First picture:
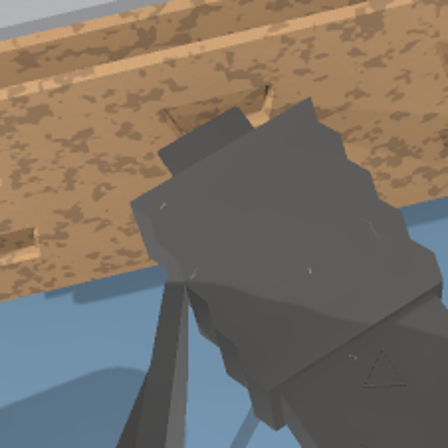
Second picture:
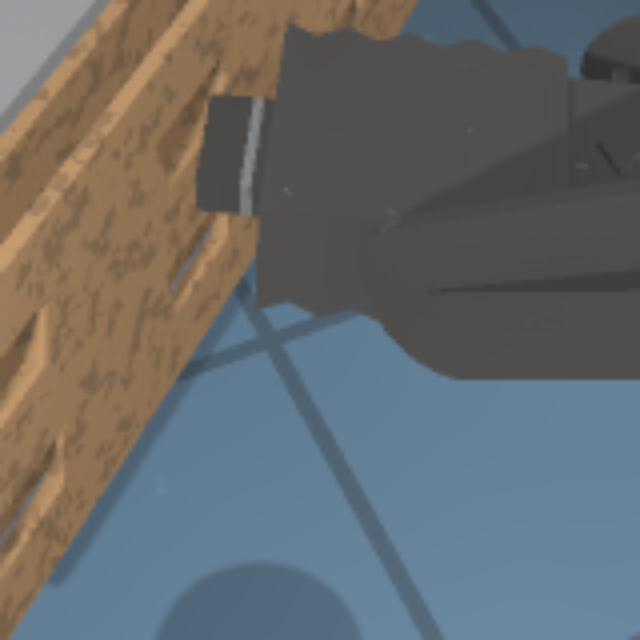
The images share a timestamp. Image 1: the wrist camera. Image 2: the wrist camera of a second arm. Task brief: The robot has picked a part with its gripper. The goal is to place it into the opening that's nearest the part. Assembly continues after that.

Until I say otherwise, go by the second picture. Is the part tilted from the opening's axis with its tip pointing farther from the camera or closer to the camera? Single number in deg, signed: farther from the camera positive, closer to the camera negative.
-14.3
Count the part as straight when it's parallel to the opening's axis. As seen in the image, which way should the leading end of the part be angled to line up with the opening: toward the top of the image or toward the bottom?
top
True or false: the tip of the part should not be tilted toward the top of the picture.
False
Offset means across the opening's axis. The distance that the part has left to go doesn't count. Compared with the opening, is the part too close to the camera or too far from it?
Too close
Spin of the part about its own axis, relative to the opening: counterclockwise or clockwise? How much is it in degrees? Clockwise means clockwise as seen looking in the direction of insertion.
clockwise, 1.0 degrees
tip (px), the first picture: (199, 139)
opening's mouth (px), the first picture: (220, 115)
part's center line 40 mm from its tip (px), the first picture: (394, 408)
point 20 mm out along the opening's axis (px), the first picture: (254, 261)
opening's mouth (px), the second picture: (194, 123)
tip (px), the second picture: (202, 155)
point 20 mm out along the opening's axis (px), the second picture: (387, 195)
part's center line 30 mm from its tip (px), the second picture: (524, 188)
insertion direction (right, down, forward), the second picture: [-0.89, -0.30, 0.35]
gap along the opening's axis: 2.5 mm
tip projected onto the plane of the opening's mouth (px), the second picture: (179, 146)
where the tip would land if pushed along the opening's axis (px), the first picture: (195, 122)
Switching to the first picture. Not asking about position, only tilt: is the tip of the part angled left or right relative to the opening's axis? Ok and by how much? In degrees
left, 20.3 degrees
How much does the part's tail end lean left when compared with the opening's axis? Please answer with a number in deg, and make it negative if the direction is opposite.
-20.3
